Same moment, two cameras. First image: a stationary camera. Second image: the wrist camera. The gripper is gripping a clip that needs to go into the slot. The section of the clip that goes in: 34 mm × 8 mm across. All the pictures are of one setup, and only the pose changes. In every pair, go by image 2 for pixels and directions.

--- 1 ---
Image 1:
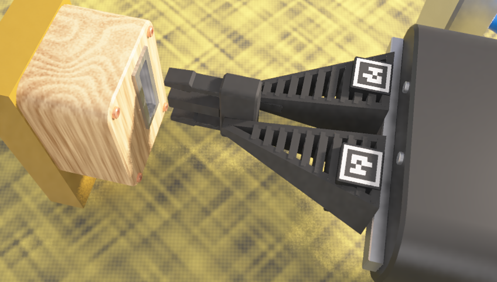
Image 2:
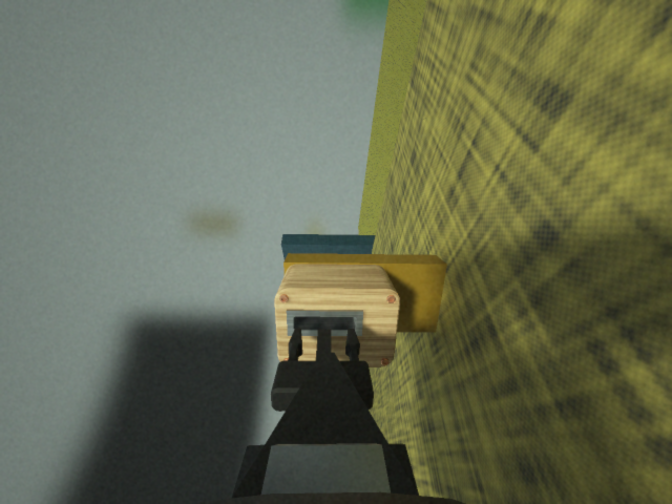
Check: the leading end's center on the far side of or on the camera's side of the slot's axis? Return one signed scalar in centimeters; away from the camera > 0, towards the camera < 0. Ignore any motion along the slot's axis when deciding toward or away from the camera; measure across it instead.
0.00
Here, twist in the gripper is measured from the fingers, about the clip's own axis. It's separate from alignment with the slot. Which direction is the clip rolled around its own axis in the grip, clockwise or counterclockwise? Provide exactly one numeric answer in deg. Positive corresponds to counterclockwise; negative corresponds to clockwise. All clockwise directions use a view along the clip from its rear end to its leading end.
0
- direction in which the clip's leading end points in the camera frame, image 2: [-0.02, -0.31, 0.95]

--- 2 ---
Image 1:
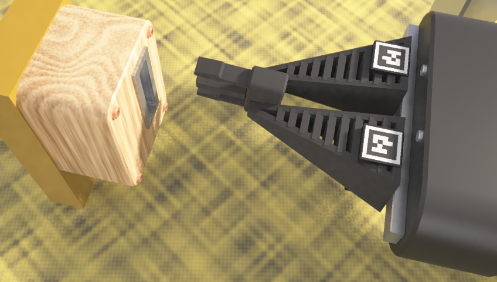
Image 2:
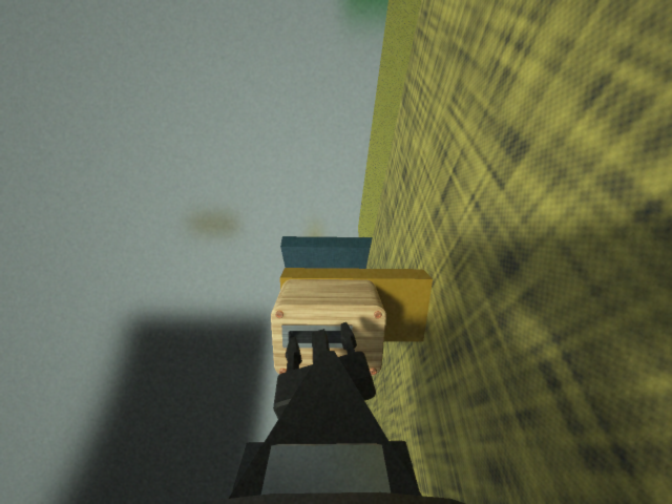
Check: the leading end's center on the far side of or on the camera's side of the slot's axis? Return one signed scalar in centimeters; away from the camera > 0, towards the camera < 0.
-1.44
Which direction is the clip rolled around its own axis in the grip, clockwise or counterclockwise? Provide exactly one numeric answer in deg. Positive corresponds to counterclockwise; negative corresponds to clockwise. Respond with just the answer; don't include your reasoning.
15
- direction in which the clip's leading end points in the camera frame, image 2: [-0.11, -0.31, 0.95]

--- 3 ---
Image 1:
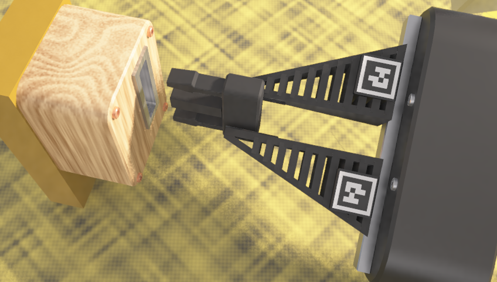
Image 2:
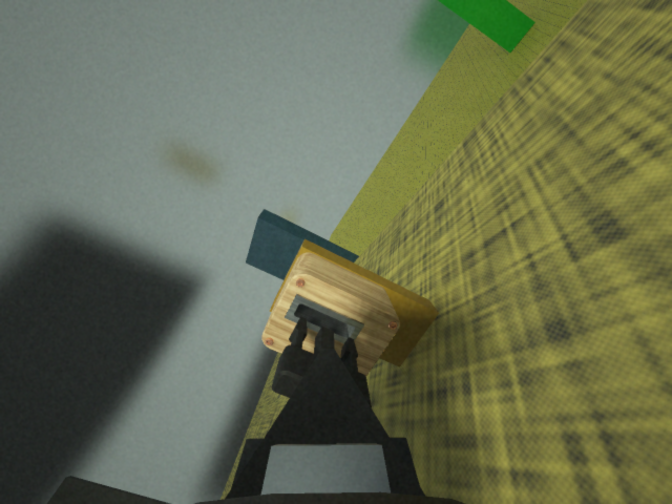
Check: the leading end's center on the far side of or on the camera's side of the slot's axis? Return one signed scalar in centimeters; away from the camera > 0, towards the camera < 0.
0.00
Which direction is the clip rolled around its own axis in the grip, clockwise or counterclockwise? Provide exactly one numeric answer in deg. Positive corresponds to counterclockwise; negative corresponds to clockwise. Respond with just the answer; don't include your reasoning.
-27
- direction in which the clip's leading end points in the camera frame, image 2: [-0.03, -0.31, 0.95]

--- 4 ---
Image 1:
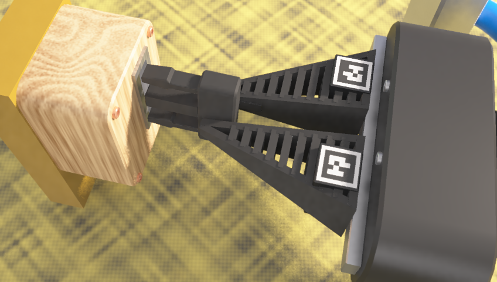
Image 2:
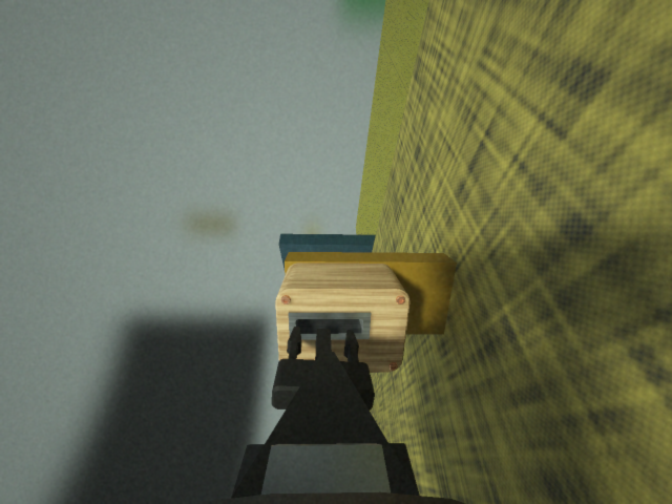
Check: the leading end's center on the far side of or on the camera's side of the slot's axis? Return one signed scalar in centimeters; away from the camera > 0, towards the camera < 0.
0.40
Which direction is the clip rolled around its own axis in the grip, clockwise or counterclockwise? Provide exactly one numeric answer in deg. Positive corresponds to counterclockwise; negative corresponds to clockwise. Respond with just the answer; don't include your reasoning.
-5
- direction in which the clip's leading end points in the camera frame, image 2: [-0.05, -0.31, 0.95]

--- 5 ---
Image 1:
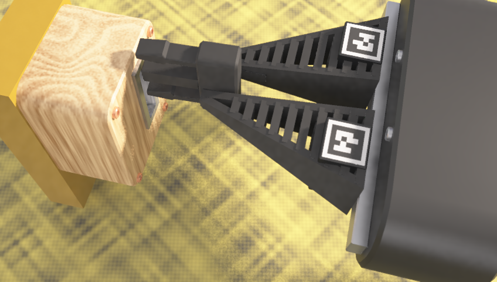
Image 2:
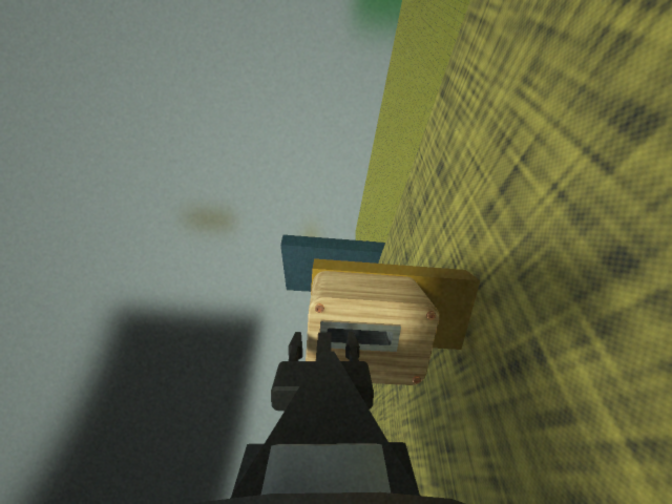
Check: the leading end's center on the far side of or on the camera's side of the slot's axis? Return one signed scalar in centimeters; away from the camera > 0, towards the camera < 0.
-0.15
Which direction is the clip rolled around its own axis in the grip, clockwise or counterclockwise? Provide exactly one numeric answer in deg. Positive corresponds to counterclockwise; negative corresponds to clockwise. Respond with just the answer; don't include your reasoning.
0
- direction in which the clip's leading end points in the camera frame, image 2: [-0.02, -0.25, 0.97]
